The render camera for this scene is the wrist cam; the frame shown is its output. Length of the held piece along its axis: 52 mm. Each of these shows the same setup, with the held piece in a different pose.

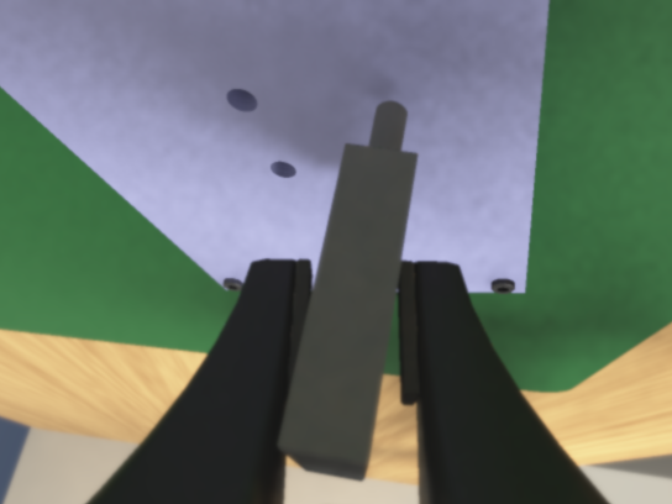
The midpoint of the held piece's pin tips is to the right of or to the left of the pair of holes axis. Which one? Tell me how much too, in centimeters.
2.13 cm right
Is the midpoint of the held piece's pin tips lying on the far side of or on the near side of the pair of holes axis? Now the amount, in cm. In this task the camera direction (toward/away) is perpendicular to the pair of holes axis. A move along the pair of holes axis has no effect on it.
0.76 cm to the near side
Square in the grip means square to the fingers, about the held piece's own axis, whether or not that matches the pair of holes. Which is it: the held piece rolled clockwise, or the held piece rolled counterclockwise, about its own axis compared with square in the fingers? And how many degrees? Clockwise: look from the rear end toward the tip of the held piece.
0°
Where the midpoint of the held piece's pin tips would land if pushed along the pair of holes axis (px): (390, 136)
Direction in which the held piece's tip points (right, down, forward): [0.18, -0.92, 0.36]

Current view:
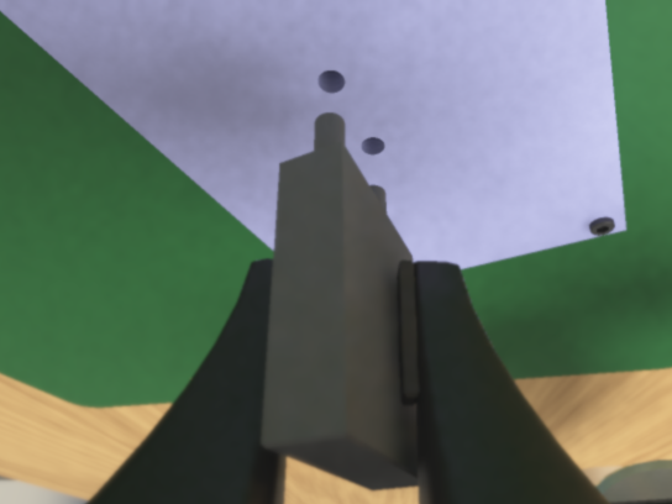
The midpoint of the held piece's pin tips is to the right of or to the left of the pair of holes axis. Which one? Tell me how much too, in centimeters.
0.00 cm
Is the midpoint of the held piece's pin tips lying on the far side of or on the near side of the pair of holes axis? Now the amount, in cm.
0.64 cm to the near side
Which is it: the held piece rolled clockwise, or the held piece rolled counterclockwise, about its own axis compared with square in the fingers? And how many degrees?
24° counterclockwise
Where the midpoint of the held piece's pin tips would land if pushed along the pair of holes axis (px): (354, 89)
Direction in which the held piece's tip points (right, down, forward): [-0.02, -0.87, 0.48]

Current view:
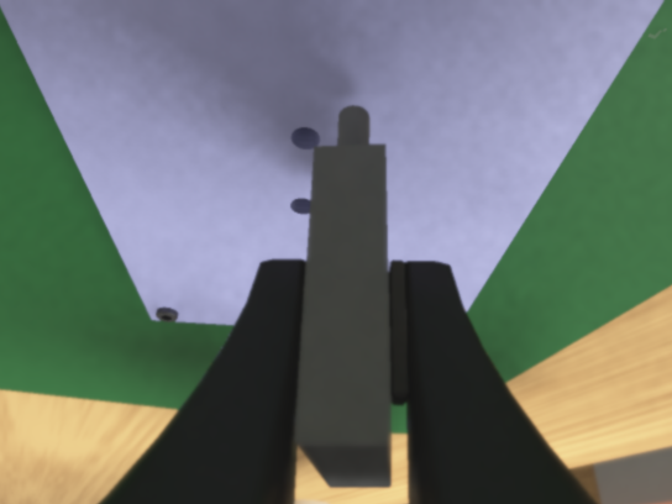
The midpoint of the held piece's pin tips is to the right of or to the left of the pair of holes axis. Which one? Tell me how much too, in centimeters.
0.94 cm right
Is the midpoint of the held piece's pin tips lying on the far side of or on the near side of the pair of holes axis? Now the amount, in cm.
0.89 cm to the near side
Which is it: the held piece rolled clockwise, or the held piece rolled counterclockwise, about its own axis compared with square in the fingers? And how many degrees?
4° counterclockwise
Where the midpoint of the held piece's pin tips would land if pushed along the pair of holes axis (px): (357, 142)
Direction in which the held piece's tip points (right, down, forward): [0.02, -0.89, 0.45]

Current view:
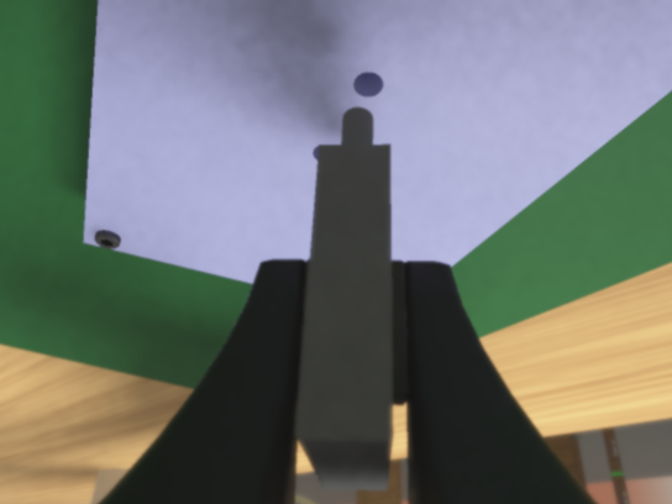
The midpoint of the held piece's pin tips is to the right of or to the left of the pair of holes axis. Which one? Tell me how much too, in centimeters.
0.27 cm right
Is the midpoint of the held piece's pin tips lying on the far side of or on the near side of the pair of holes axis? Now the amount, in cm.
0.11 cm to the near side
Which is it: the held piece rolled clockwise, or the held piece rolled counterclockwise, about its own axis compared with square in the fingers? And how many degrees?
2° counterclockwise
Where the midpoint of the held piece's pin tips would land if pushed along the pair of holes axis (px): (360, 117)
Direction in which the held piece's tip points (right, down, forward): [0.03, -0.88, 0.47]

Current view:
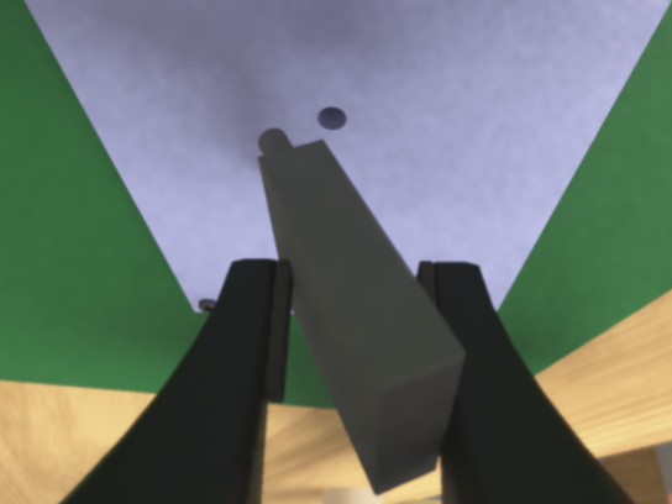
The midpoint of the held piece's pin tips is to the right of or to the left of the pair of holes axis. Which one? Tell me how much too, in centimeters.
0.93 cm left
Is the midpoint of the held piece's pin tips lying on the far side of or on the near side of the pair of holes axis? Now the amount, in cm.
0.03 cm to the near side
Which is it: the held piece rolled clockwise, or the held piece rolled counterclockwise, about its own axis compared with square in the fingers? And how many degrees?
2° counterclockwise
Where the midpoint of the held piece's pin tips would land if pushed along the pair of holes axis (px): (282, 150)
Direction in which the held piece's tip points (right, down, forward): [-0.38, -0.72, 0.58]

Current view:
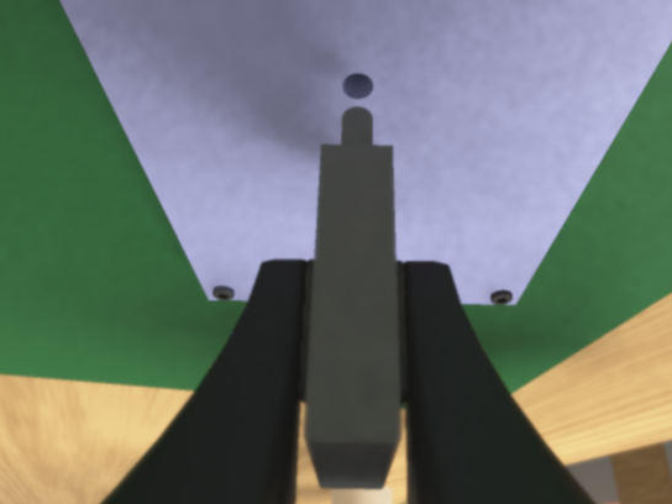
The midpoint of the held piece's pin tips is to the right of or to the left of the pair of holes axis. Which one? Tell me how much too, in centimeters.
0.00 cm
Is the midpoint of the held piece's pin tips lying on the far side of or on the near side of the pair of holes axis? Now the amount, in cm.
0.00 cm
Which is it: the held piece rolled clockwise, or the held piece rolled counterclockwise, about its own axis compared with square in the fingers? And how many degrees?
0°
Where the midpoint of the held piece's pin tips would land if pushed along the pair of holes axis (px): (357, 129)
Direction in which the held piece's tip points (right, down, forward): [0.02, -0.88, 0.47]

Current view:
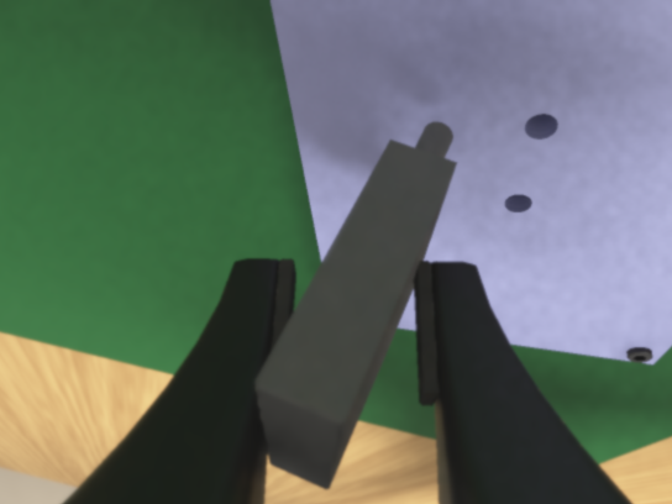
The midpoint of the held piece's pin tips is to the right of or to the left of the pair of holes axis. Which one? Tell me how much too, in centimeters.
1.71 cm left
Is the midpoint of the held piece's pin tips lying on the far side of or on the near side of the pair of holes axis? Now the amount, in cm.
0.27 cm to the near side
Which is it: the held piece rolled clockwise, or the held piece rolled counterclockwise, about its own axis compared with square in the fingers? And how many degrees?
5° clockwise
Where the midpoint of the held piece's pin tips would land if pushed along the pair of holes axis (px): (431, 152)
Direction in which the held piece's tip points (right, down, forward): [0.38, -0.77, 0.51]

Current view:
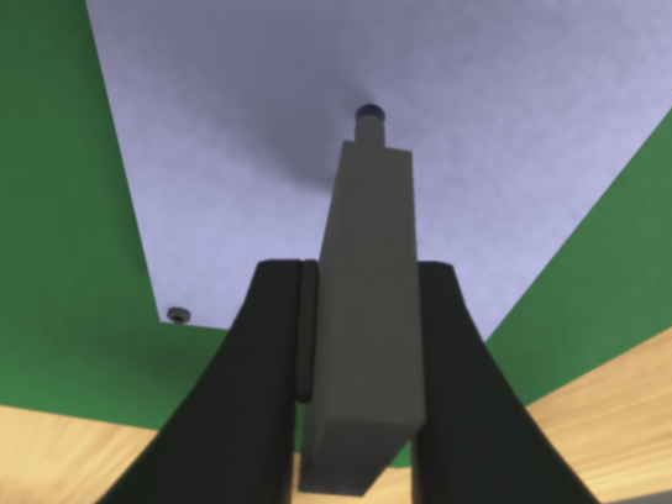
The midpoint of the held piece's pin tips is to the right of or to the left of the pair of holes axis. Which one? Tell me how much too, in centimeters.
0.00 cm
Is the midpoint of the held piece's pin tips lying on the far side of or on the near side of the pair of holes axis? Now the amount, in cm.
0.00 cm
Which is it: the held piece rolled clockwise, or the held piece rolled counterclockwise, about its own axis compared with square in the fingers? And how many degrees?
10° clockwise
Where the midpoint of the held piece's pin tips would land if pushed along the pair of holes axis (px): (359, 159)
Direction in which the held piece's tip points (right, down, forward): [0.03, -0.83, 0.55]
